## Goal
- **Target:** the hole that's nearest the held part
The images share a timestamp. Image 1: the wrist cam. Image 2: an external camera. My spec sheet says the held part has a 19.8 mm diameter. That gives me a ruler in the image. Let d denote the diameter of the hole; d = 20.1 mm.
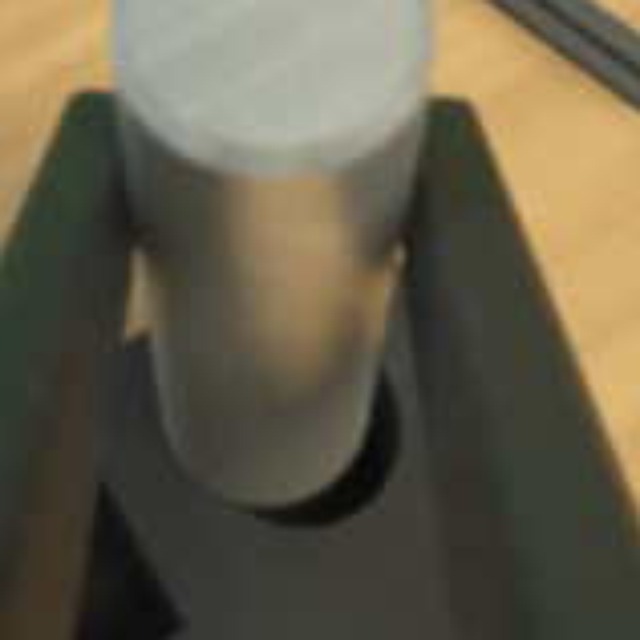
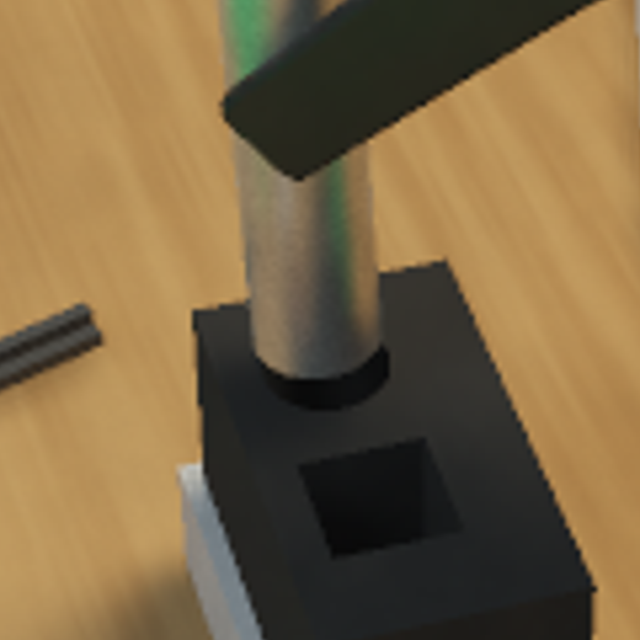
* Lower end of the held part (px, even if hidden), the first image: (264, 404)
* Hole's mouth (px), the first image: (302, 425)
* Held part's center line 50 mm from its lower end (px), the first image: (269, 199)
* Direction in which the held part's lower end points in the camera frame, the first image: [0.00, 0.52, 0.85]
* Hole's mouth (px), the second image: (325, 365)
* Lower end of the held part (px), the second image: (317, 340)
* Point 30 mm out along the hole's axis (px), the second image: (321, 218)
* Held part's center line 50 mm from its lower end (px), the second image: (294, 77)
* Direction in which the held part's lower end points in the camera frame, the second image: [0.03, 0.64, 0.77]
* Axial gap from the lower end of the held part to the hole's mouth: 8.7 mm
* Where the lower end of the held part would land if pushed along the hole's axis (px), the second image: (319, 381)
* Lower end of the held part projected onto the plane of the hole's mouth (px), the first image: (264, 426)
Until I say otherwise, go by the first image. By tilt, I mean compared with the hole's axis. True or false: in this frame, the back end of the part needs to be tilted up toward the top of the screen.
False
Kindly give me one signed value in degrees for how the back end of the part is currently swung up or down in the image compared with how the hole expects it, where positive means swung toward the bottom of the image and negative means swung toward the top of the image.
-2°
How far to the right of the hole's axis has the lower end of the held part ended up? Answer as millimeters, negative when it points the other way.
-3.8
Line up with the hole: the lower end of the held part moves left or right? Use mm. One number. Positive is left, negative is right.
-3.8
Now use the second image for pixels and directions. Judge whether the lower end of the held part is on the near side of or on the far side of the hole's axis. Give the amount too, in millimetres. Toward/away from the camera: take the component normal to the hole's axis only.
Near side, 3.6 mm
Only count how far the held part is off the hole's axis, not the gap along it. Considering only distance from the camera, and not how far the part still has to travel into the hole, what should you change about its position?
Move it farther from the camera
